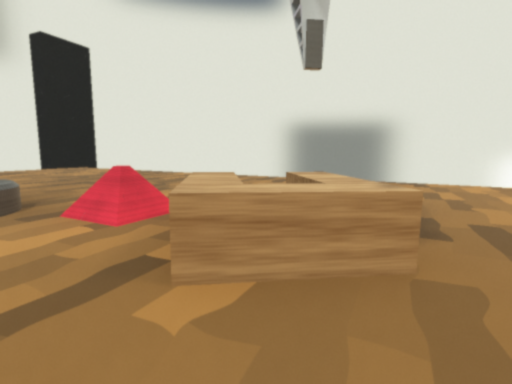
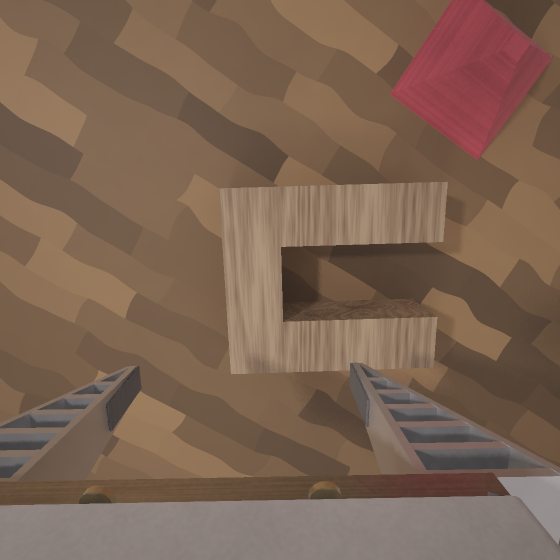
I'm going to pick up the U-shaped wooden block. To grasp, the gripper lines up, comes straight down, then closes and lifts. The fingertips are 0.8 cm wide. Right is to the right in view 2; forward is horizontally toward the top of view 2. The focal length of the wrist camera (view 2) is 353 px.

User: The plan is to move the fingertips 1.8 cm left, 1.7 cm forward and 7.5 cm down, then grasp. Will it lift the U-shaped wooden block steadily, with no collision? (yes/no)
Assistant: yes

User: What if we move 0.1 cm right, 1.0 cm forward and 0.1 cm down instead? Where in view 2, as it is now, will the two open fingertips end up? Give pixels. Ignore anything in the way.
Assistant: (142, 346) and (353, 343)

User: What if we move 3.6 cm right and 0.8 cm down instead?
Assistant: (255, 365) and (449, 362)

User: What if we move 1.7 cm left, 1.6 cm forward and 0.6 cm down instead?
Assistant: (88, 323) and (295, 320)

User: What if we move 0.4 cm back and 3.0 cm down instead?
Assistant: (169, 348) and (333, 346)
